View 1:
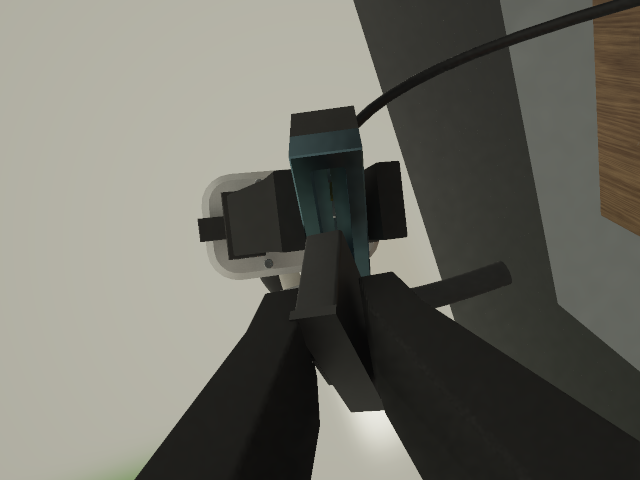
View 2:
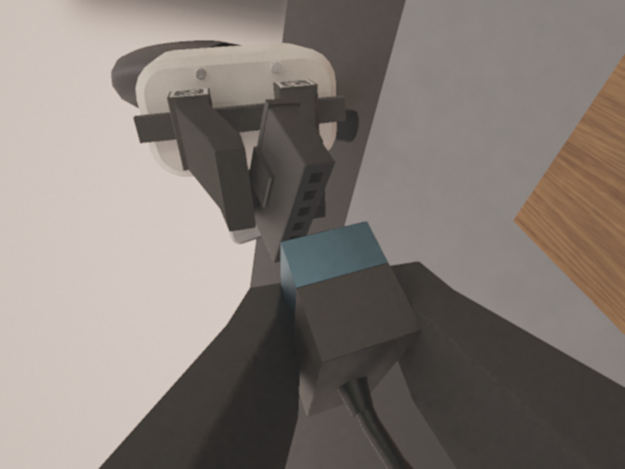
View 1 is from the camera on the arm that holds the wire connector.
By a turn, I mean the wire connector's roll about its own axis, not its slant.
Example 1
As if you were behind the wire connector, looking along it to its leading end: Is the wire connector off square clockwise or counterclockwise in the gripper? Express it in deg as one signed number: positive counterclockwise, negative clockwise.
12
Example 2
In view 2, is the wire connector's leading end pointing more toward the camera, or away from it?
toward
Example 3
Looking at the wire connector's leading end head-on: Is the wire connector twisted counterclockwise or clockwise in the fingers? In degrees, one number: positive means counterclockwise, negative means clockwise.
-12
